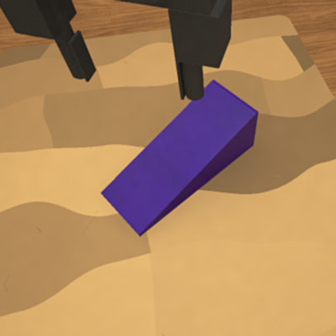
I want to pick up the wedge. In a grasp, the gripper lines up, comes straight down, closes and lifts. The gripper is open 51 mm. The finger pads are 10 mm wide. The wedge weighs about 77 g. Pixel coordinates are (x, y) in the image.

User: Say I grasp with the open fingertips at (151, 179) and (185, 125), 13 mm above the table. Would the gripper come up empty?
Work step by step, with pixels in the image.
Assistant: Way in: a finger hits the wedge at (191, 101).
Answer: Yes.
